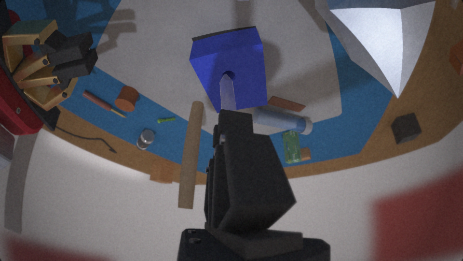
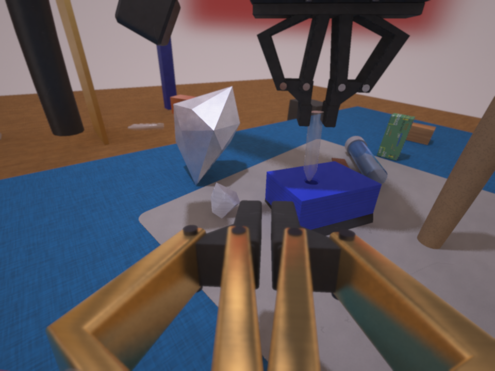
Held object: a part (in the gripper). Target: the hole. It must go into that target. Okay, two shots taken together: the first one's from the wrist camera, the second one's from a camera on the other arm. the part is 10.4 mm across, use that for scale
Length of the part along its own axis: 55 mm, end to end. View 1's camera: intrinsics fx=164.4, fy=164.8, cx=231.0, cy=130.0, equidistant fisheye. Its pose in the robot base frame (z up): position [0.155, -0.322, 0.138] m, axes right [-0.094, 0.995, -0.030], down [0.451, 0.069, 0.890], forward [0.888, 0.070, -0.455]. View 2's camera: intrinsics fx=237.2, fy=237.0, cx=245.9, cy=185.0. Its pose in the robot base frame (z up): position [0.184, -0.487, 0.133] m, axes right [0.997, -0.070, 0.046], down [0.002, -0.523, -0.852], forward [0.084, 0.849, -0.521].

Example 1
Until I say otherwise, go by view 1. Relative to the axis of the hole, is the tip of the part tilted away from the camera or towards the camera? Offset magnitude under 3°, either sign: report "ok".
ok
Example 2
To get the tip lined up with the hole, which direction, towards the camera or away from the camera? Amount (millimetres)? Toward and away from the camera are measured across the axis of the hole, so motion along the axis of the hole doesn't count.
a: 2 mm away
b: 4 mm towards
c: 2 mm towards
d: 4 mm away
d
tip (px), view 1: [225, 75]
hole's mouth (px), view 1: [228, 76]
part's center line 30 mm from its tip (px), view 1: [228, 102]
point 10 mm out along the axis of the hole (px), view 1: [229, 84]
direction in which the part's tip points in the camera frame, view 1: [-0.09, -0.87, 0.49]
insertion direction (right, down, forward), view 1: [-0.06, -0.88, 0.47]
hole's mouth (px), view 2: [311, 181]
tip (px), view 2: [309, 180]
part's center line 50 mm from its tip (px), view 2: [315, 118]
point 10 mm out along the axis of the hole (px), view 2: [313, 170]
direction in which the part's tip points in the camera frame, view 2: [0.01, 0.91, 0.42]
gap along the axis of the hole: 2 mm
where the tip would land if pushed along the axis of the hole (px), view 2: [308, 182]
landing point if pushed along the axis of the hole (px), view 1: [225, 73]
